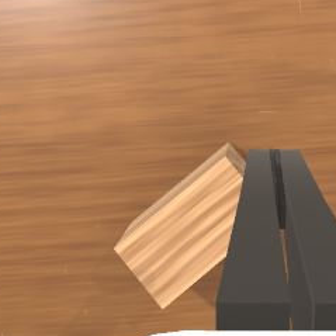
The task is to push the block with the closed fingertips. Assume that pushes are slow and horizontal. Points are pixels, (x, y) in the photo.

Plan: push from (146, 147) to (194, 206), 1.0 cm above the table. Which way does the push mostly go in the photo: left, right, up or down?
down

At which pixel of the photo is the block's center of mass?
(198, 219)

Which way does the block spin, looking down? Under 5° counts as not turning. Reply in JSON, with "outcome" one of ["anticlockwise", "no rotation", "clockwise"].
{"outcome": "no rotation"}
